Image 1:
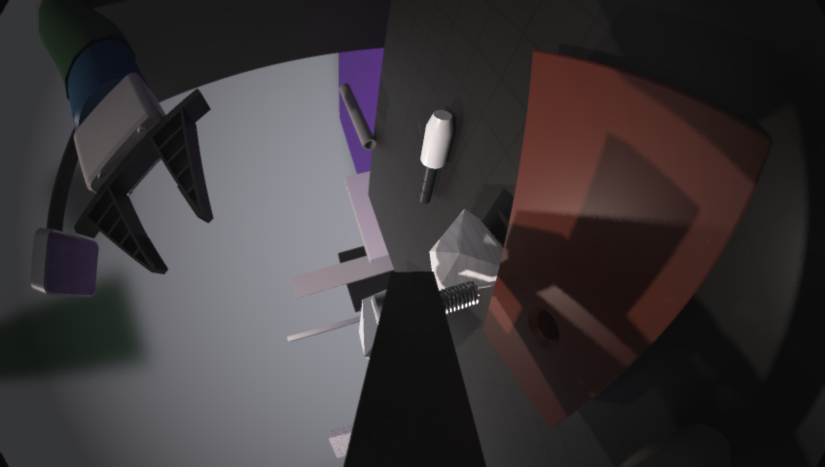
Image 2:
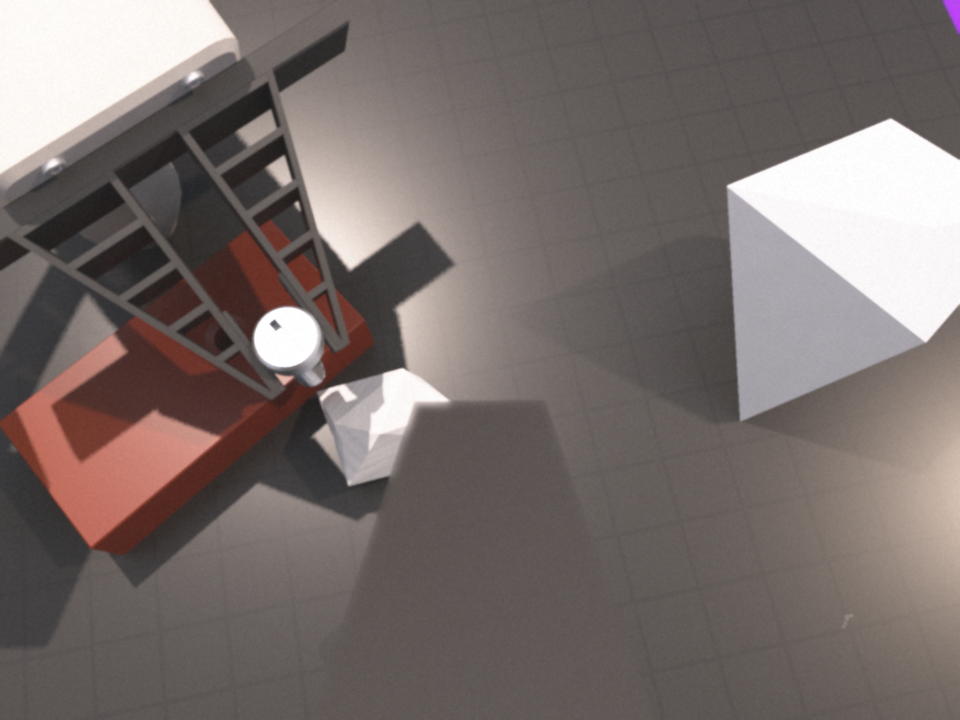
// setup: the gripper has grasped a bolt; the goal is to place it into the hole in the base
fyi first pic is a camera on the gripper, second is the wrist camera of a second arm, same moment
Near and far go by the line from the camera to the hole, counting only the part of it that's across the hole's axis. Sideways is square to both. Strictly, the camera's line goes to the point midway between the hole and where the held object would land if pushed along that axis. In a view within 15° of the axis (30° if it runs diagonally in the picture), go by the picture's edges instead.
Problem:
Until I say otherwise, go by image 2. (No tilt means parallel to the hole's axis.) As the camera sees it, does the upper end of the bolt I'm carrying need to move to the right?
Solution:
No
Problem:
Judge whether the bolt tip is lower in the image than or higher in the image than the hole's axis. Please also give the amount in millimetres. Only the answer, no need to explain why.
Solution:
12.1 mm lower
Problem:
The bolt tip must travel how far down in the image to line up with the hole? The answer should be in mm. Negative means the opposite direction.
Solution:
-12.1
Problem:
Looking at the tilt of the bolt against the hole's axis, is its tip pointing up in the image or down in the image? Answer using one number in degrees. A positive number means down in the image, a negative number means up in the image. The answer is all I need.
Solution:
-3
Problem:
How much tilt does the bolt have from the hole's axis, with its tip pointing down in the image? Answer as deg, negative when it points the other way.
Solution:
-3
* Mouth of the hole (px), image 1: [542, 328]
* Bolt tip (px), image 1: [474, 291]
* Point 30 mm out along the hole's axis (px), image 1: [436, 380]
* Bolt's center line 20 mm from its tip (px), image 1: [414, 310]
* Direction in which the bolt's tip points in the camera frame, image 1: [0.95, -0.22, 0.24]
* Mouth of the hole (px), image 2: [227, 335]
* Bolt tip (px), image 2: [310, 373]
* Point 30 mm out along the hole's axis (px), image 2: [187, 291]
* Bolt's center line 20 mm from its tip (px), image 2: [295, 351]
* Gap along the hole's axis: 4.2 mm
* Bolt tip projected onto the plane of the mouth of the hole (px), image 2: [313, 377]
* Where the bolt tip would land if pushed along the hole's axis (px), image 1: [485, 287]
